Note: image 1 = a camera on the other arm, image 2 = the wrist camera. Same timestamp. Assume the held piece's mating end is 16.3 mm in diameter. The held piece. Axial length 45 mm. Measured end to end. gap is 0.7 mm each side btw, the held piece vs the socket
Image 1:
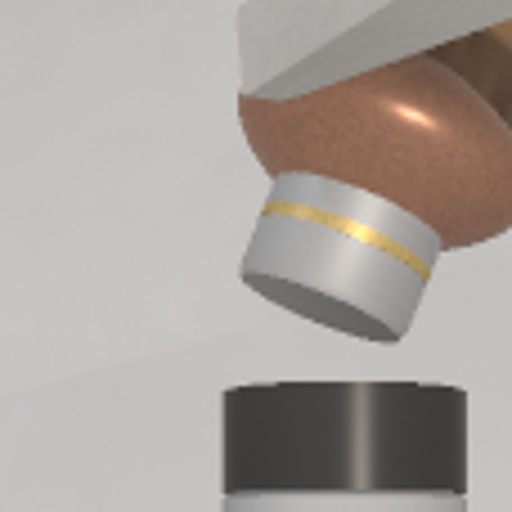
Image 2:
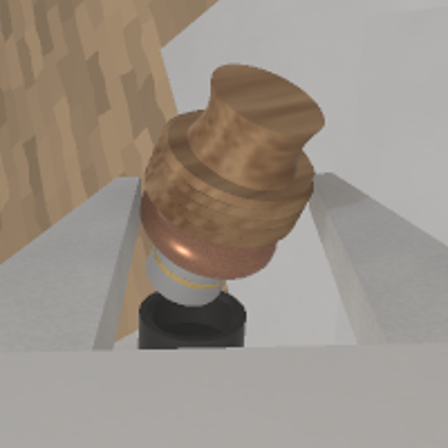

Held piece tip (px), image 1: (320, 308)
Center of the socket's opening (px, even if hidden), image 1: (344, 393)
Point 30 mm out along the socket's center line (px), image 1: (344, 63)
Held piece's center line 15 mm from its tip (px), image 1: (381, 156)
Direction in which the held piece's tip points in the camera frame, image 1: [-0.37, 0.93, -0.02]
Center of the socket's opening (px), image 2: (192, 311)
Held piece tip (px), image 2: (182, 277)
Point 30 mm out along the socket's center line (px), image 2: (200, 177)
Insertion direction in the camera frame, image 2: [-0.07, 0.93, 0.36]
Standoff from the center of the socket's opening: 7.5 mm
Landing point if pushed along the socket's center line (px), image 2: (180, 309)
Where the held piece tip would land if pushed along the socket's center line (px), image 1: (320, 391)
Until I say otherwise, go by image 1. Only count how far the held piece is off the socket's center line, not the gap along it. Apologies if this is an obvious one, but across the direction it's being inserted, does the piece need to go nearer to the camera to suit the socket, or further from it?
further
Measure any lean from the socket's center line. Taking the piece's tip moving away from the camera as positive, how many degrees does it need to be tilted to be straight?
2.8°
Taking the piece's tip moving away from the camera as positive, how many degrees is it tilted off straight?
-2.8°
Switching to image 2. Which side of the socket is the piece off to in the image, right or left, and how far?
Left, 2.5 mm
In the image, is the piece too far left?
Yes
